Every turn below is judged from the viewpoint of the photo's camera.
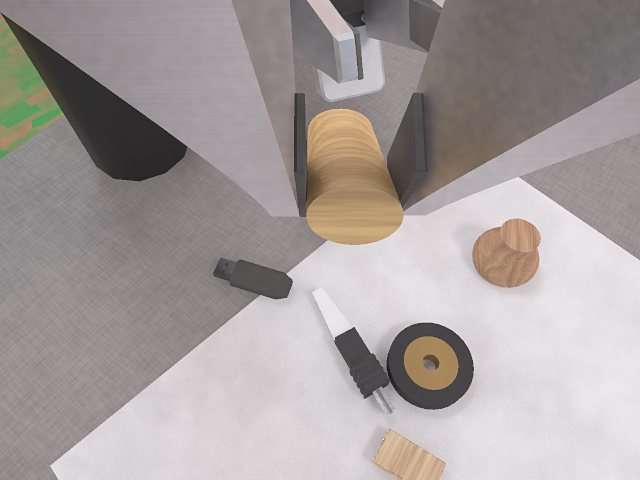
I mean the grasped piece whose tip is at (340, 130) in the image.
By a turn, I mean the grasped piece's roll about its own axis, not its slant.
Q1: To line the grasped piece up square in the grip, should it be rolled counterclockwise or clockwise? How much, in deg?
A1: counterclockwise, 1 deg
